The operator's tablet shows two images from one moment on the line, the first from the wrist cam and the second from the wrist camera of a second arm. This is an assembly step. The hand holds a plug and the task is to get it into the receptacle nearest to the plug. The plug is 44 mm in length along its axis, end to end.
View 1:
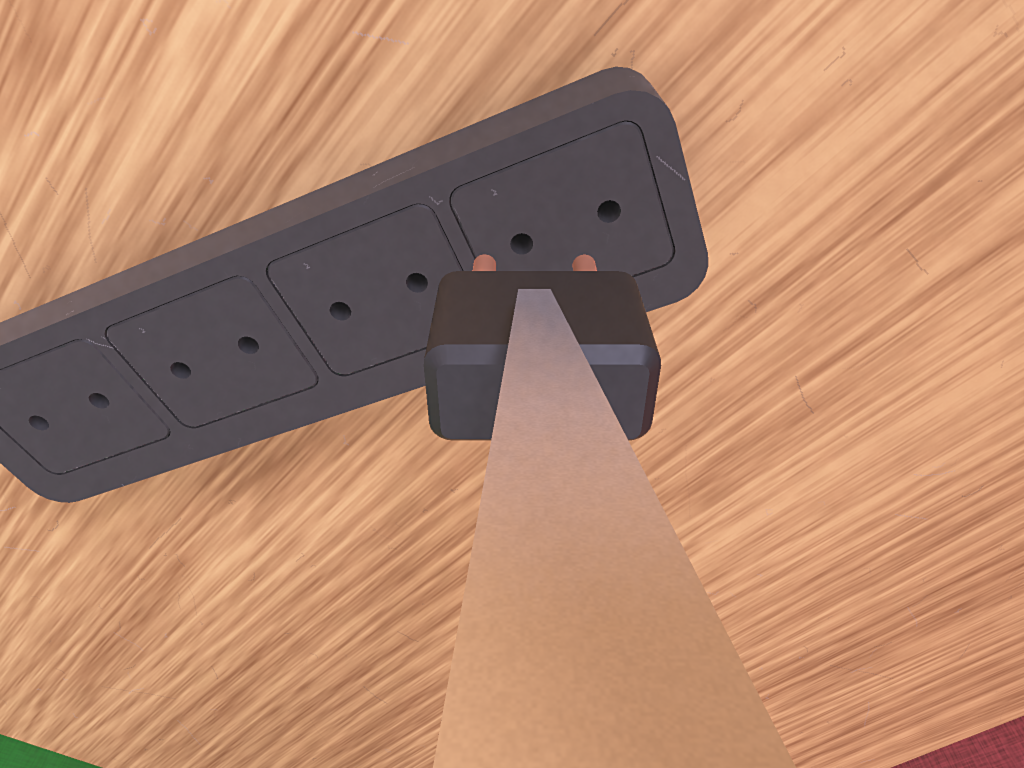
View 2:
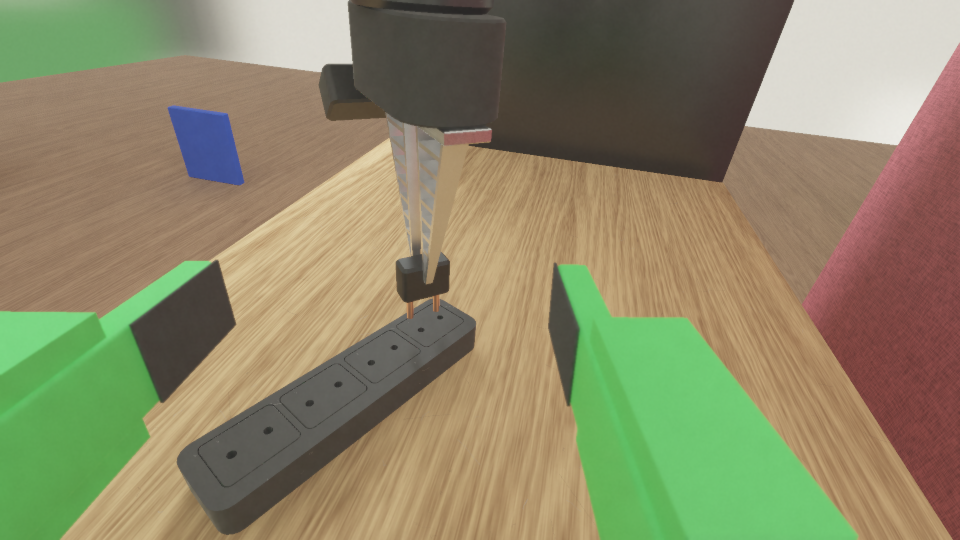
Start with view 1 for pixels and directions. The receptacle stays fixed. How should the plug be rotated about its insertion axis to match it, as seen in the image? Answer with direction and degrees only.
counterclockwise 22 degrees

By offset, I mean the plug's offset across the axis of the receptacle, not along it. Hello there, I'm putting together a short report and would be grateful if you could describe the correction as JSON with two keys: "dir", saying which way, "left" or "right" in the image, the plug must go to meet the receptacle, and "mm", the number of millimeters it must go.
{"dir": "right", "mm": 7}

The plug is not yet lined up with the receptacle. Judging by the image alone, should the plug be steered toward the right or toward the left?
Toward the right

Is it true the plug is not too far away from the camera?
No

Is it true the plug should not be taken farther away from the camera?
Yes
